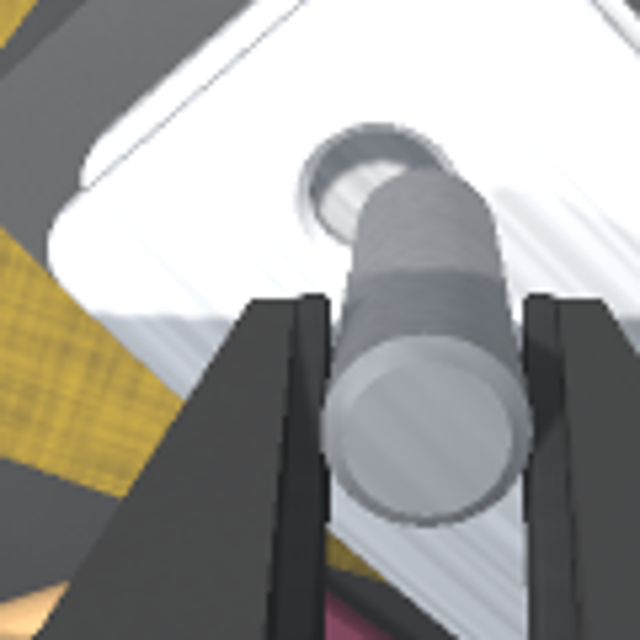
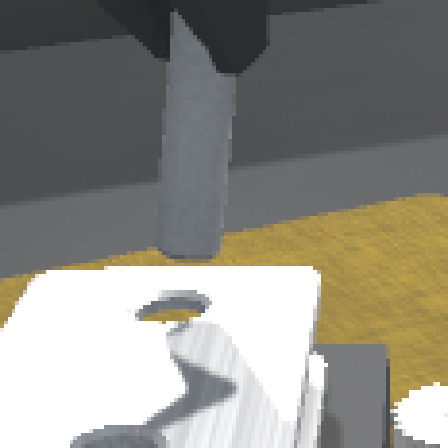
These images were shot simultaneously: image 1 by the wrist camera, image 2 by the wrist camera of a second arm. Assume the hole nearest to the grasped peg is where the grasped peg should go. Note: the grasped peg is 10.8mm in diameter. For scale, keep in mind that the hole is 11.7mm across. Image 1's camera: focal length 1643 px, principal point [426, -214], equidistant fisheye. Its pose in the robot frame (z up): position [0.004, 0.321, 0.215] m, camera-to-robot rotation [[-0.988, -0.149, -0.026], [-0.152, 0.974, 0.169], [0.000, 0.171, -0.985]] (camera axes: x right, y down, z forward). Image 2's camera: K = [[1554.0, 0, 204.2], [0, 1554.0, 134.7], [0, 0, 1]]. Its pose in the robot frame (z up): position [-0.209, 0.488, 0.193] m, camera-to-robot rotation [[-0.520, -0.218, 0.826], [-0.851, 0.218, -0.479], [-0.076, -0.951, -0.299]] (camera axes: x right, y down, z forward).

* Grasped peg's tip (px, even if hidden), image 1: [425, 233]
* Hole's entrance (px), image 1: [379, 200]
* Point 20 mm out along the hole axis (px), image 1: [371, 313]
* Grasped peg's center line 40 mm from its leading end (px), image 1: [426, 407]
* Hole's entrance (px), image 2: [170, 305]
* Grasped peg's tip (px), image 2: [187, 254]
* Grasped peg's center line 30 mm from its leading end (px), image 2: [202, 70]
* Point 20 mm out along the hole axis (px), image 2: [159, 191]
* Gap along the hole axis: 9.6 mm
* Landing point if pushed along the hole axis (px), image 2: [191, 309]
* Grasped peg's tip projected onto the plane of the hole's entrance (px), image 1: [425, 183]
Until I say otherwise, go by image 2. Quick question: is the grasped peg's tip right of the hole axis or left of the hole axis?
Right
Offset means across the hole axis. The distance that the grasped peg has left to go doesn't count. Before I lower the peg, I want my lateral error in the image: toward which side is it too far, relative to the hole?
The right.
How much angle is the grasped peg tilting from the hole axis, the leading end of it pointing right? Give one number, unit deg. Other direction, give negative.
-9
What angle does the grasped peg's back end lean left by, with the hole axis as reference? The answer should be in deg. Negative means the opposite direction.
-9
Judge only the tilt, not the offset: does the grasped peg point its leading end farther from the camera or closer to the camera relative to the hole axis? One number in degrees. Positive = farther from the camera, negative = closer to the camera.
-7
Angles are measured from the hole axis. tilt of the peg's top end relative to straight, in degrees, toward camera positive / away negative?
-7°
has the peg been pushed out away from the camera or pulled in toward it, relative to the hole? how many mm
pulled in toward the camera, 2.2 mm
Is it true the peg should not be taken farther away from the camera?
No
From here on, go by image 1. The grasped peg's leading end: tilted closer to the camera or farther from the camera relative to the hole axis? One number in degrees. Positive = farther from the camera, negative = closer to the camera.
12
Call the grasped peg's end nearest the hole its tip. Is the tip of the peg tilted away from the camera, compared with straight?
Yes
